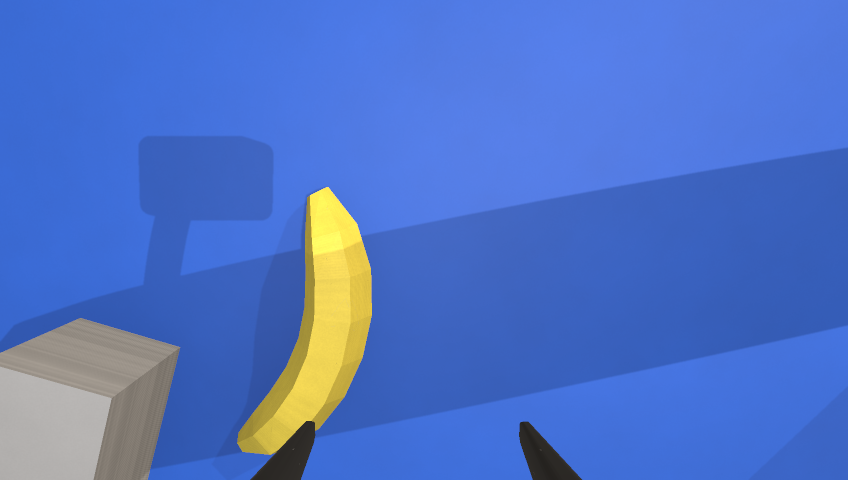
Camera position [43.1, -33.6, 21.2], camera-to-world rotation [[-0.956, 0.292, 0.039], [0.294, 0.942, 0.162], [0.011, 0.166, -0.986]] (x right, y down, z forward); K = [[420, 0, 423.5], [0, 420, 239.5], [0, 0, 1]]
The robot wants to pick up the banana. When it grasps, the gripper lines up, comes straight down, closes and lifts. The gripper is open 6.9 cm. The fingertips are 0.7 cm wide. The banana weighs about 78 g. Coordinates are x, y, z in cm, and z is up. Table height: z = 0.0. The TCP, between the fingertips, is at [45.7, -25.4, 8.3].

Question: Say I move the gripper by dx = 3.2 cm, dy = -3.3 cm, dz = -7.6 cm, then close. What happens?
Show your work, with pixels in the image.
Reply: Open fingertips: [270, 298] and [407, 299]
Their height above the table: 0.7 cm
Way in: clear.
The fingers overlap it by 2.2 cm from their tips.
Width at the pads: 3.2 cm
Once gripped, the pads press on it head-on.
Weight: about 78 g
Center of mass: [317, 342], 2.1 cm horizontally from the middle of where it's gripped
The pads can hold that.
Answer: It's held firmly, and lifts cleanly.
